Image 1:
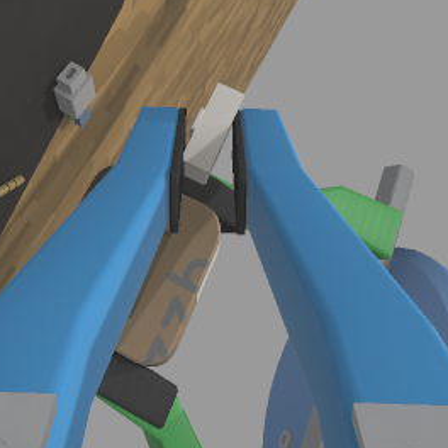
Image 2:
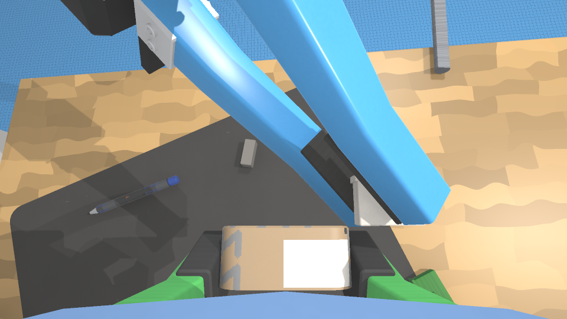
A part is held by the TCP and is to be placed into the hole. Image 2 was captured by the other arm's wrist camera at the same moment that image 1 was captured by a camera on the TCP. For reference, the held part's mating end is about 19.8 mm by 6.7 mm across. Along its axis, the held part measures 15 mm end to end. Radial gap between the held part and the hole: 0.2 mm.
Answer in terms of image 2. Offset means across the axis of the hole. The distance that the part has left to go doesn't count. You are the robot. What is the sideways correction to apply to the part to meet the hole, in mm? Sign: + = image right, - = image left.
-33.5 mm
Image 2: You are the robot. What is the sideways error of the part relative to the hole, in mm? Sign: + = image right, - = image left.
+33.5 mm
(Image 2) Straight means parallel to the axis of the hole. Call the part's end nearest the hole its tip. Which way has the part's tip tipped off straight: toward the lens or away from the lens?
Away from the lens, by 4.1°.
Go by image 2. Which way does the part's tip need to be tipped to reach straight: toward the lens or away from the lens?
Toward the lens, by 4.1°.
